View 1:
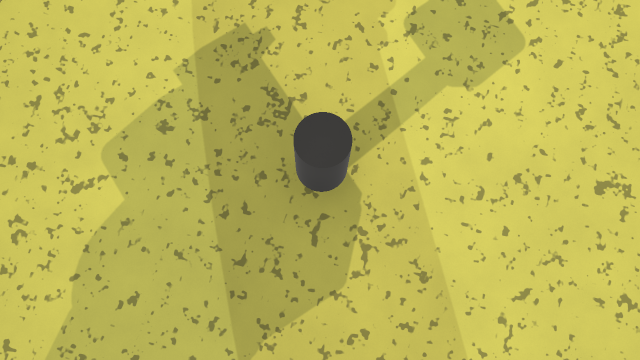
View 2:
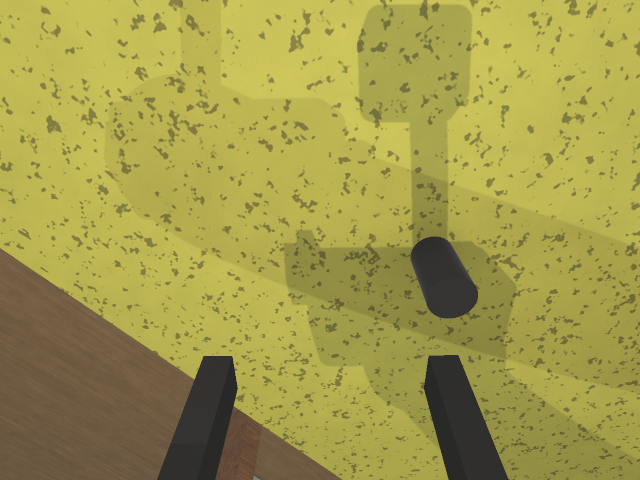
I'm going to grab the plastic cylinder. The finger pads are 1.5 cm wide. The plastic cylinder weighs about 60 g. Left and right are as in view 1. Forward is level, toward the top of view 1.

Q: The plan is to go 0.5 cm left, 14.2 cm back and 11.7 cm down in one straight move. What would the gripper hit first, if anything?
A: Nothing
